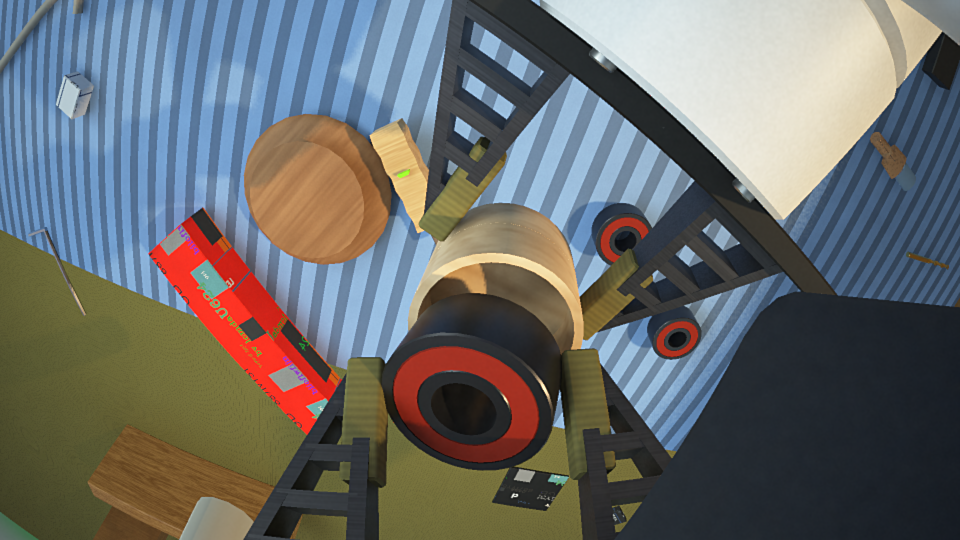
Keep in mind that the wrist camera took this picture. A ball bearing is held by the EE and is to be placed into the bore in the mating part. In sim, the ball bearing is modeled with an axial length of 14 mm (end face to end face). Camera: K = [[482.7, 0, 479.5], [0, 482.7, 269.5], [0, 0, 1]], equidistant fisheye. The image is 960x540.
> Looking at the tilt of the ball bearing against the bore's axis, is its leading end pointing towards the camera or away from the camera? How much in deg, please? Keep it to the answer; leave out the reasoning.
away, 1°
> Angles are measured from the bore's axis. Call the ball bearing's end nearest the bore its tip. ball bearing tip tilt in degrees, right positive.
9
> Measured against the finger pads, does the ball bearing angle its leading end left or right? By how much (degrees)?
right, 17°
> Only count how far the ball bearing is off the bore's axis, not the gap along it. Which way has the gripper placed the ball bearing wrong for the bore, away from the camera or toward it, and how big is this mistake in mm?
Away from the camera, 3.8 mm.
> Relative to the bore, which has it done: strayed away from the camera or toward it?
away
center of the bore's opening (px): (494, 333)
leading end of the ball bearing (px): (483, 363)
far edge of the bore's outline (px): (486, 392)
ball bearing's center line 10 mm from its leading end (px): (469, 396)
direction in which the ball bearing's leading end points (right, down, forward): [0.25, -0.40, 0.88]
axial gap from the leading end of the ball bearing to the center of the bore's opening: 5.1 mm
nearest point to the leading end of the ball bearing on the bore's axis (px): (492, 349)
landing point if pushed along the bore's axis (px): (485, 348)
